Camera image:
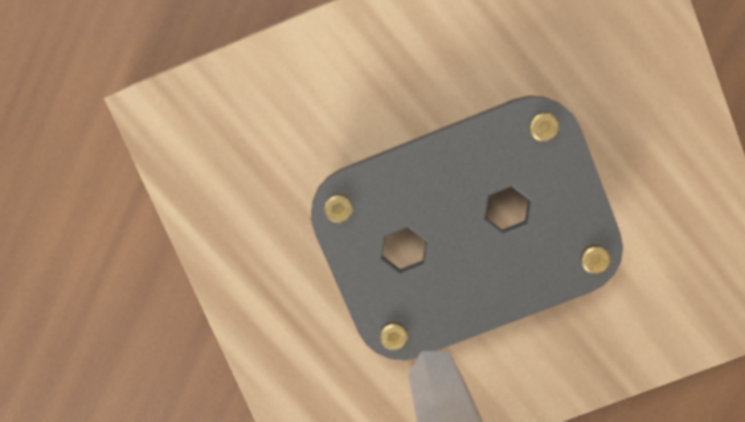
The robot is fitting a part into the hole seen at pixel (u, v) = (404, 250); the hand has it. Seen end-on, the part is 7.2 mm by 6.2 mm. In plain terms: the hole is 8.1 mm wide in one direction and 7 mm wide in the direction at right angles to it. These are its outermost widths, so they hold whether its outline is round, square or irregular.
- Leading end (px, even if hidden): (434, 374)
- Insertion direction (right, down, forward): [0.02, -0.17, 0.99]
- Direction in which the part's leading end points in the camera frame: [0.04, 0.08, 1.00]
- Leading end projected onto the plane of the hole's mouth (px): (418, 289)
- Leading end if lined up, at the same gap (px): (417, 326)

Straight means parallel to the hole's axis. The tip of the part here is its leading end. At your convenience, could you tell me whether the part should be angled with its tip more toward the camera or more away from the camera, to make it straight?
Toward

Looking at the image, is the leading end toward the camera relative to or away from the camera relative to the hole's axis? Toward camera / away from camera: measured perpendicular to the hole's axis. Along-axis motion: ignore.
Away

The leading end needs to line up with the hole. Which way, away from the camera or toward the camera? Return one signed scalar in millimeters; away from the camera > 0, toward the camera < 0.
-7

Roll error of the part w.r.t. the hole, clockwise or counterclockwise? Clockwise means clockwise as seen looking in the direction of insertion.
Clockwise
